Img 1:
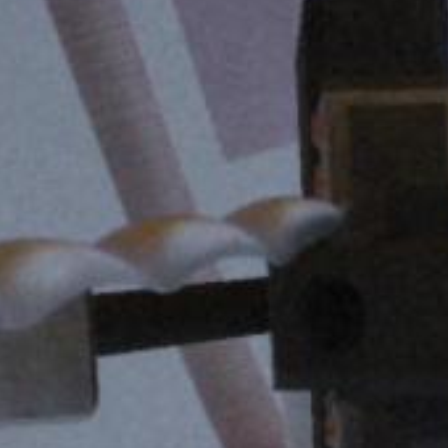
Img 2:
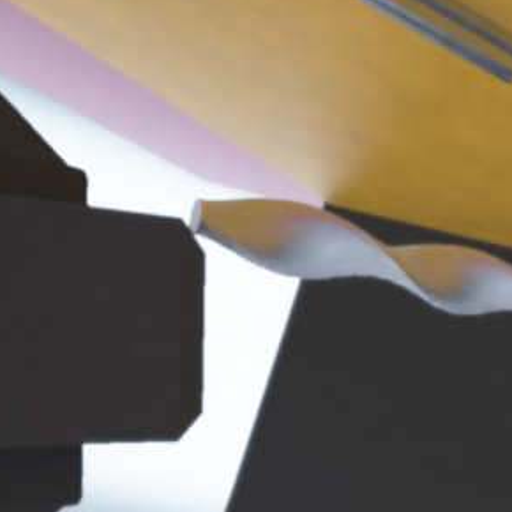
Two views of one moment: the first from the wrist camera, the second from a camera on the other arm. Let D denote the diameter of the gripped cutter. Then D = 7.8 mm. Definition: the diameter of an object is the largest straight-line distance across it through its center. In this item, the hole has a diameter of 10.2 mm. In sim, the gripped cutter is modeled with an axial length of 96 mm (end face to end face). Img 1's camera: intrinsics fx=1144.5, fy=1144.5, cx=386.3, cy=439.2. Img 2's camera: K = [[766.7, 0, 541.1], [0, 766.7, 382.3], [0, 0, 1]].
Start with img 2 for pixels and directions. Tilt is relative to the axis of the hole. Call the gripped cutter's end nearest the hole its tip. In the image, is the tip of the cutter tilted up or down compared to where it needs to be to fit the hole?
up
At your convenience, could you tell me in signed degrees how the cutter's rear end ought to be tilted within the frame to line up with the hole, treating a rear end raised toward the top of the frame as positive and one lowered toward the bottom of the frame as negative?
+7.1°
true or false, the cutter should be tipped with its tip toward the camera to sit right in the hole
true
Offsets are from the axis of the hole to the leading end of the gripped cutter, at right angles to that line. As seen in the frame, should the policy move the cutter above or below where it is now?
Below
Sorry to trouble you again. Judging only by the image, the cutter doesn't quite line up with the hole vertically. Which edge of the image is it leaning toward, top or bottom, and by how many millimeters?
Top, 11.3 mm
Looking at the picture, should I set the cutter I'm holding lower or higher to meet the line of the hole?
lower
